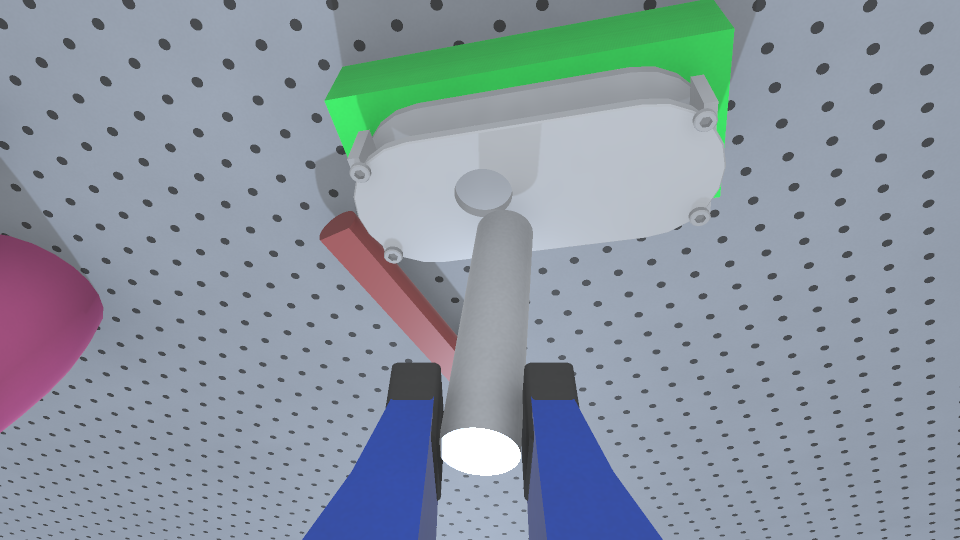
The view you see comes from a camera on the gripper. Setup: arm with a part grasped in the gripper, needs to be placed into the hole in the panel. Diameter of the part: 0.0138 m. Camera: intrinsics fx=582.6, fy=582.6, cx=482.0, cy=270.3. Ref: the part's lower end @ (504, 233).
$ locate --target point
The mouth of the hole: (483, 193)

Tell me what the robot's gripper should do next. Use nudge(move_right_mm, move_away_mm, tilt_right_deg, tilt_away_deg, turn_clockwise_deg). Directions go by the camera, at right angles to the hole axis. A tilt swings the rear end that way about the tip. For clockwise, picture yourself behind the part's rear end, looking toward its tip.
nudge(-5.8, -7.1, 3, 2, 0)
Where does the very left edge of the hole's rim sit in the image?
(454, 192)
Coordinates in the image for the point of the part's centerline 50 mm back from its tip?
(485, 397)
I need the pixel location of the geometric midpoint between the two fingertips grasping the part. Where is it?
(482, 397)
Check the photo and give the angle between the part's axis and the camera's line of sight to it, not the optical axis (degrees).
36°
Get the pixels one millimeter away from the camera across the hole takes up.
3.4
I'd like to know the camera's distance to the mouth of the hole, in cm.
14.4 cm
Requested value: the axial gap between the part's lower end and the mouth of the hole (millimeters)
6 mm
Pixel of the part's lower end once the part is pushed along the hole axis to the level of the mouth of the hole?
(505, 218)
